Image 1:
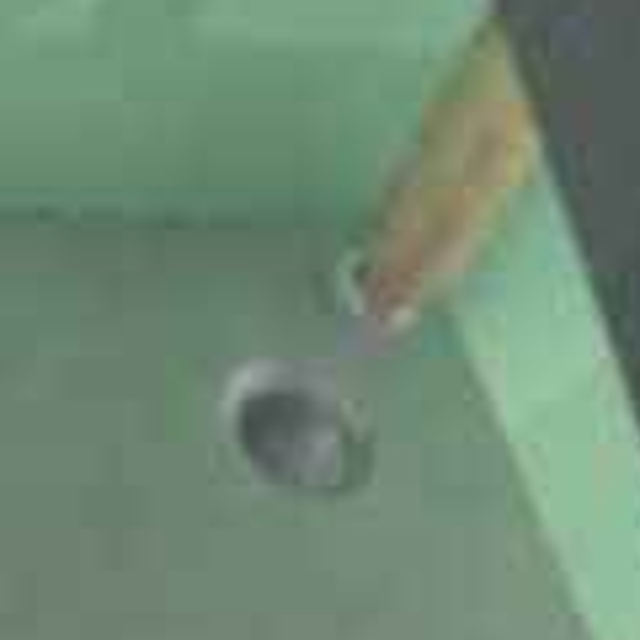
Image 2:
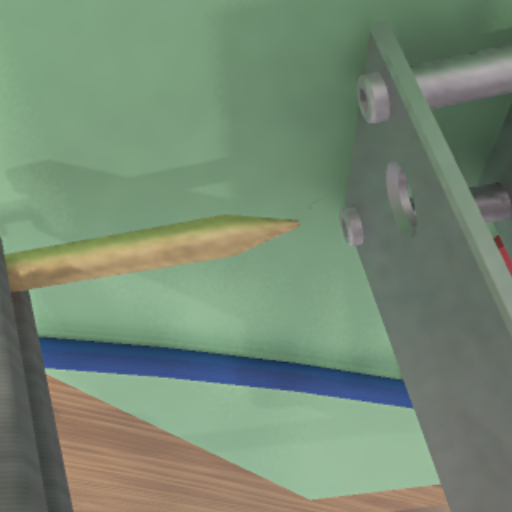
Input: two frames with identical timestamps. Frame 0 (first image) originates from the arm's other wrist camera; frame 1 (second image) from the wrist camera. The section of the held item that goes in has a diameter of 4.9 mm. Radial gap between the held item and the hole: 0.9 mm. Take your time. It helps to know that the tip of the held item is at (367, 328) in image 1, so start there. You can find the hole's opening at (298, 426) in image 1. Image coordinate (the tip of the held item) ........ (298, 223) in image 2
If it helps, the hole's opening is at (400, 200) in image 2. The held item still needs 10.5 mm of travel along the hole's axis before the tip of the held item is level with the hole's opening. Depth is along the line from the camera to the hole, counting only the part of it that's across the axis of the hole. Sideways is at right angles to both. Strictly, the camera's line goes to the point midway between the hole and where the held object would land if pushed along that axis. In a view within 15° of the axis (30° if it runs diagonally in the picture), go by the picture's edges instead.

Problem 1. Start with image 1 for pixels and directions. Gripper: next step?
It's lined up and straight, so push it straight in.
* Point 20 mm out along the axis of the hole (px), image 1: (423, 206)
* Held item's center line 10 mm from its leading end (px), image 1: (434, 211)
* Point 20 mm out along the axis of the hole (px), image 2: (210, 233)
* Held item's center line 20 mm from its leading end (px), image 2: (121, 253)
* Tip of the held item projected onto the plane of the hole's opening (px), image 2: (403, 205)
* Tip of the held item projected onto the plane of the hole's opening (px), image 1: (303, 437)
